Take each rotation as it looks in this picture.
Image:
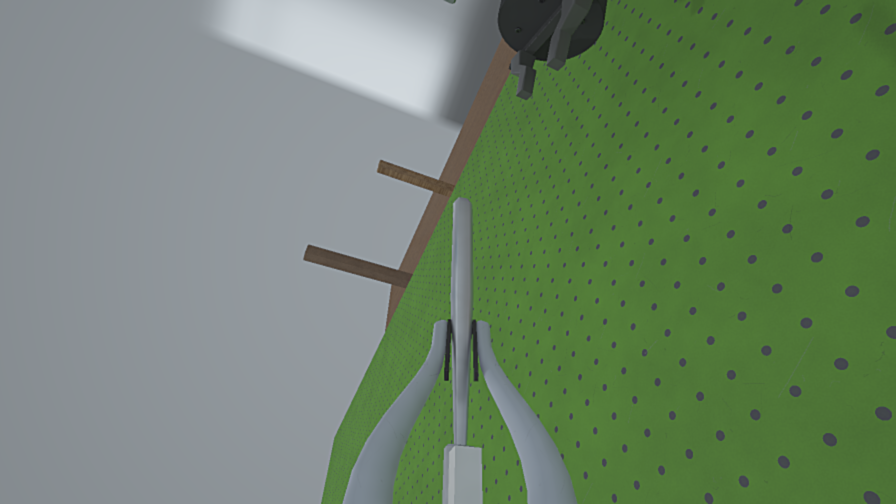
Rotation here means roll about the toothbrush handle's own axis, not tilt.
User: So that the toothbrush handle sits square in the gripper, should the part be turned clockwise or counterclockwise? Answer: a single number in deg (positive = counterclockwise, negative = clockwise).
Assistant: +14
